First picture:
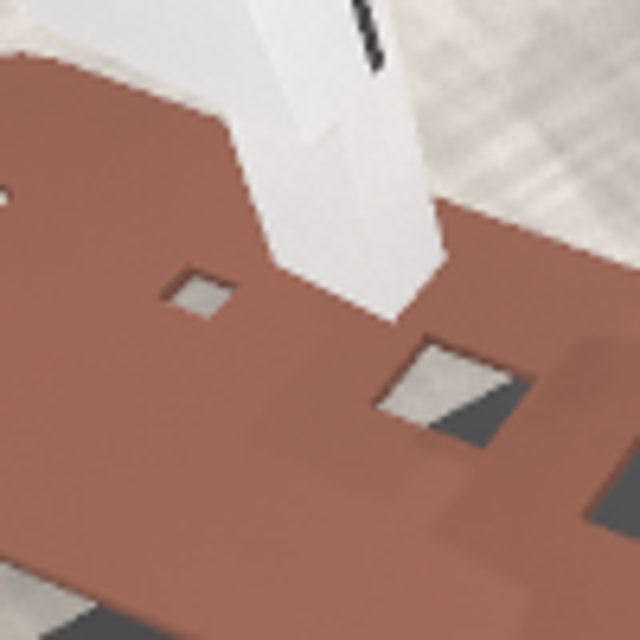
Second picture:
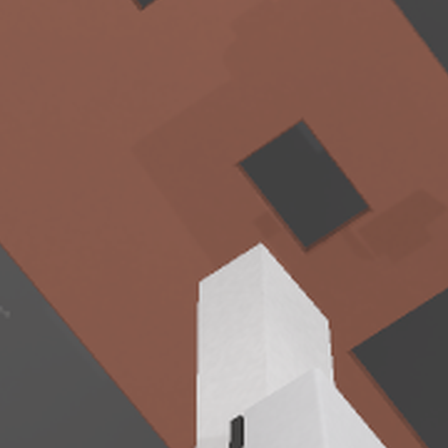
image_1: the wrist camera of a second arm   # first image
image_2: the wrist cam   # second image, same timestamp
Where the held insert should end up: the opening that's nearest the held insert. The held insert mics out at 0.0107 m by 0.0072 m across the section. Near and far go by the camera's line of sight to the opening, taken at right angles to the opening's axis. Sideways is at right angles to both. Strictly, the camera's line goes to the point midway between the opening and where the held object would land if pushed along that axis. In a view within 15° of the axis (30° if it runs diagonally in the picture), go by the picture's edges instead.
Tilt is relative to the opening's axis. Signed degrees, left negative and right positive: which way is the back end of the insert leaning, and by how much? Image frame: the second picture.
+6.5°
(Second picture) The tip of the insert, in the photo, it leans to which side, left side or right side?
left
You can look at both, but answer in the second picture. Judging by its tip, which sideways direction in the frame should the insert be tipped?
Right
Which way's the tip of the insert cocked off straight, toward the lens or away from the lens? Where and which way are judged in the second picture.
Toward
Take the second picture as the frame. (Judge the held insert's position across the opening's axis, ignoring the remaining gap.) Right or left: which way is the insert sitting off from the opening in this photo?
left
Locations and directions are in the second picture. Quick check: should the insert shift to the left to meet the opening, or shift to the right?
It should shift to the right.
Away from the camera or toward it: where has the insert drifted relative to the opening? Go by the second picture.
Away from it
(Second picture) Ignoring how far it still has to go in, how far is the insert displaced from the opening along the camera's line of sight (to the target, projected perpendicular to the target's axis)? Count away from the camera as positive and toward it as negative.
+3.2 mm
